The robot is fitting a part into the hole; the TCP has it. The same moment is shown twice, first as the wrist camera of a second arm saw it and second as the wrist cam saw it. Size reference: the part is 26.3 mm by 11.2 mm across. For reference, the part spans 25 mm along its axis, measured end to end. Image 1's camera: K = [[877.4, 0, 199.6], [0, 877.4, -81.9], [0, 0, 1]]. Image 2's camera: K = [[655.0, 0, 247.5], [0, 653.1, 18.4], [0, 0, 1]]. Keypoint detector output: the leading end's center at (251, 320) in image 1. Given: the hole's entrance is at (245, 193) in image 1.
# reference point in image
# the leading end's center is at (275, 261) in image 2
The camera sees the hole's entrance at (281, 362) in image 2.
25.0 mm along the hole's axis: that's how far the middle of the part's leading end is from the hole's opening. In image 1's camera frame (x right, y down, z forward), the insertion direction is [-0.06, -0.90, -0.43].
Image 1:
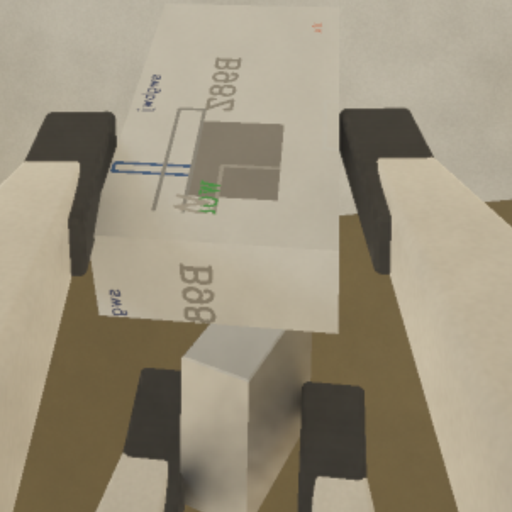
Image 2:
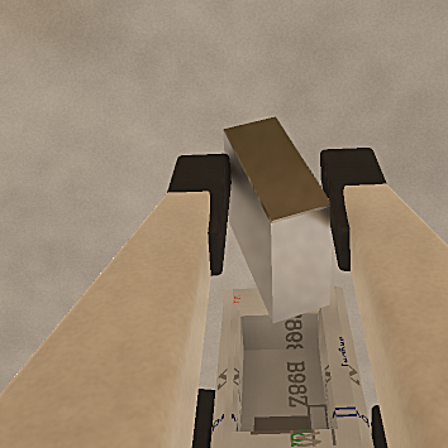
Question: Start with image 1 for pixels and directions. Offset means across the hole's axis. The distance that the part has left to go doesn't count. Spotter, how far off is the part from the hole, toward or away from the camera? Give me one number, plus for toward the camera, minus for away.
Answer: +1.9 mm

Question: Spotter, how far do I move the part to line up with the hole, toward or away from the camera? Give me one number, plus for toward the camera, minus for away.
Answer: -1.9 mm

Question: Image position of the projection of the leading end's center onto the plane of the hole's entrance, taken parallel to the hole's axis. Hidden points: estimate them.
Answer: (245, 202)

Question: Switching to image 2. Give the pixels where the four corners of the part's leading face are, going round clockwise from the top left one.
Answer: (228, 222), (277, 208), (329, 305), (272, 324)

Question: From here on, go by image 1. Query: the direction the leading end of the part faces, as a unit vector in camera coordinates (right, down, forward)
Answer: [0.01, -0.99, -0.16]

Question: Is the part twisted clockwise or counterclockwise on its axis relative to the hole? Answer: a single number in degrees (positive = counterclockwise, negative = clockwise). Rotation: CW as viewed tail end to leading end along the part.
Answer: +19.6

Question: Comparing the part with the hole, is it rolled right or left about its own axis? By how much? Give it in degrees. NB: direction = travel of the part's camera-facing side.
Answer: 19.6° left

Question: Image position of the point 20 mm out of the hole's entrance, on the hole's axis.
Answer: (250, 288)

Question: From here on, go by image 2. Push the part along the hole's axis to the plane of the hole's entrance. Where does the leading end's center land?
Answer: (280, 368)

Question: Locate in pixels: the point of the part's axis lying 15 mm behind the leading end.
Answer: (274, 205)

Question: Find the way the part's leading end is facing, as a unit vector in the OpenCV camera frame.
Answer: [0.03, 0.88, 0.48]

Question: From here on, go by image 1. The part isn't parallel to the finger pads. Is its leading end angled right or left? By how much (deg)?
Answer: 1.5° right

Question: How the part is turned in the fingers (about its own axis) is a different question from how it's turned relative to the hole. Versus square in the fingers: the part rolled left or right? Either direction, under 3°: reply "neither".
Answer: Left

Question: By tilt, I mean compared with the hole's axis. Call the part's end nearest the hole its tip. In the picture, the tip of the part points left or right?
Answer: right

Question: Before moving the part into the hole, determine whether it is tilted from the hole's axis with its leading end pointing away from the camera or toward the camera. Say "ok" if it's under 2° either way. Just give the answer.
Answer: Away

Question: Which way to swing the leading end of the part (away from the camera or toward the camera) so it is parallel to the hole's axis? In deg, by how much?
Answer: 16.0° toward

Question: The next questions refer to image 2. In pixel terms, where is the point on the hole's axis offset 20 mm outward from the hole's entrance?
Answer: (277, 277)

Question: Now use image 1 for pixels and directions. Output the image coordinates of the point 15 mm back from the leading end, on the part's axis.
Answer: (249, 403)

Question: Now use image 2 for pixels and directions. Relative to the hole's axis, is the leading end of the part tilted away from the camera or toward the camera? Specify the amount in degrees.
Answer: 16.3° away

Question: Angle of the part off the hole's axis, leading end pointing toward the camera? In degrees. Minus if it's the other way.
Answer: -16.3
